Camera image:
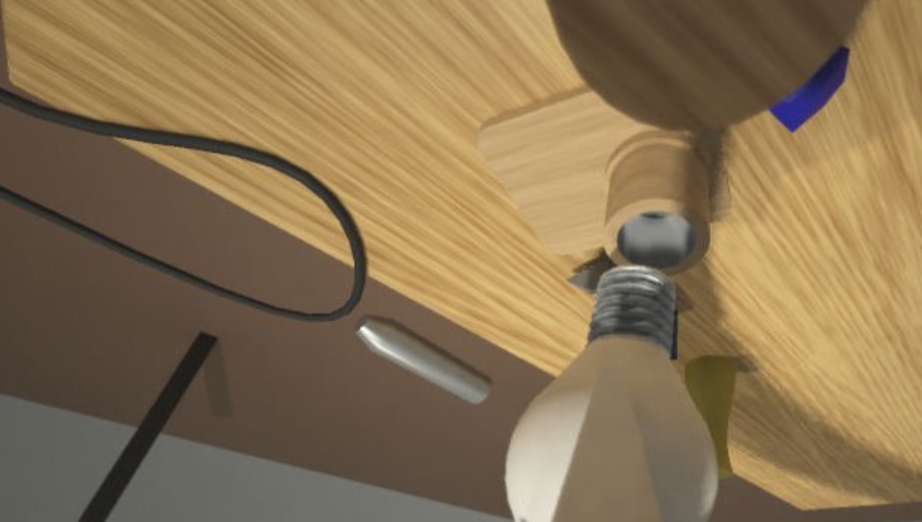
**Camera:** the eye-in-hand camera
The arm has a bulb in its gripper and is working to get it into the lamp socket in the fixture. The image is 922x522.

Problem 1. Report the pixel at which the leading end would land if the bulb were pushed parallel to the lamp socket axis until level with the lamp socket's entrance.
[639, 247]

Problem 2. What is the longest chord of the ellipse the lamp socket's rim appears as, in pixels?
79

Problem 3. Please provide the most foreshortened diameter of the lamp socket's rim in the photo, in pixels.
57

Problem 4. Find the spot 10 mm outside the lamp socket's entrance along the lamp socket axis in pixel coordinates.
[655, 264]

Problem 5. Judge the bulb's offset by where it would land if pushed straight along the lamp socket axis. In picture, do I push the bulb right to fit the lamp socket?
Yes

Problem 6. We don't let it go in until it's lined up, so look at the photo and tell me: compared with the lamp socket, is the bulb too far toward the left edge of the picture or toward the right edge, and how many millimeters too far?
Toward the left edge, 5.5 mm

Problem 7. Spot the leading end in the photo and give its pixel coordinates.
[636, 288]

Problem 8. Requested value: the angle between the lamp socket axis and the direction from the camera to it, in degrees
45

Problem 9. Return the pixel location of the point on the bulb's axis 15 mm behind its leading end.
[631, 328]

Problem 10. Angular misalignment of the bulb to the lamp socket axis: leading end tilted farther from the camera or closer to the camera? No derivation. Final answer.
Closer

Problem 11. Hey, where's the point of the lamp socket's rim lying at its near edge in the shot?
[658, 211]

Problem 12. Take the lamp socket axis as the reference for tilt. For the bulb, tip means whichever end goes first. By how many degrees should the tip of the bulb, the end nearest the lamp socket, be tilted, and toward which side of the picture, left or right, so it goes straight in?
4° to the left

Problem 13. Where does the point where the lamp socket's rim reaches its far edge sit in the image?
[654, 268]

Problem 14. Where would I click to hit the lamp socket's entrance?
[655, 242]

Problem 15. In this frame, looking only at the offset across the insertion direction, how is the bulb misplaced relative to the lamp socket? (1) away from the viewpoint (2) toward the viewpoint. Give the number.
1

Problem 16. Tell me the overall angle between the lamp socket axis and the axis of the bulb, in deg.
5
